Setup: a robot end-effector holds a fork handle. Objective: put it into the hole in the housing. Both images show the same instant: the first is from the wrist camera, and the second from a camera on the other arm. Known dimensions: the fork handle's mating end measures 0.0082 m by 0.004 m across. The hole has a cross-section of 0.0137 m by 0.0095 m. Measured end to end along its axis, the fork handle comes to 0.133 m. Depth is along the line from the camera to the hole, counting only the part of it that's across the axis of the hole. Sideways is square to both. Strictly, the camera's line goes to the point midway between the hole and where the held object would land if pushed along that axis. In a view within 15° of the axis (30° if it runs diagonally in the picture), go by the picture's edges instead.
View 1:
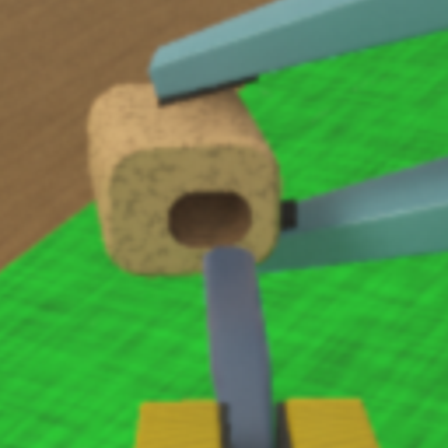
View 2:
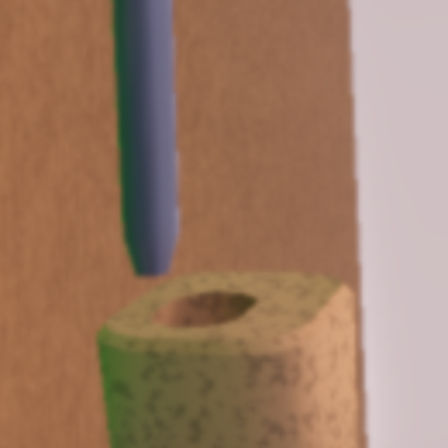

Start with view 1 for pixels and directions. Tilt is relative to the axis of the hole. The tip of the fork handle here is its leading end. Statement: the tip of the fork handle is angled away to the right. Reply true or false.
true
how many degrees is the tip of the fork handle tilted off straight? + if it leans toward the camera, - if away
-3°
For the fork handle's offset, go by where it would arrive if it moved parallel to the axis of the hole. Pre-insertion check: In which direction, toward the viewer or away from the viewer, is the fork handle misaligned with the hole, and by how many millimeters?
Away from the viewer, 4.9 mm
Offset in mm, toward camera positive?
-4.9 mm
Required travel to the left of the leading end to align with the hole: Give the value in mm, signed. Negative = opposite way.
0.7
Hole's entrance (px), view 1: (209, 219)
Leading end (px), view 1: (228, 253)
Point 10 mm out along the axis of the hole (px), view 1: (218, 240)
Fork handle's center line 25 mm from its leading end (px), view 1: (234, 308)
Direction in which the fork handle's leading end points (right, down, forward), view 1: [-0.01, -0.42, 0.91]
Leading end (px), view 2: (152, 274)
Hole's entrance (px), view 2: (205, 308)
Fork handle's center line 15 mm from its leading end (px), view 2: (146, 114)
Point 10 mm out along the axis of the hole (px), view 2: (196, 208)
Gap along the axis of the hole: 4.0 mm
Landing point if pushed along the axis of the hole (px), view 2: (156, 313)
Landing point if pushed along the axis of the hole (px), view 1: (224, 245)
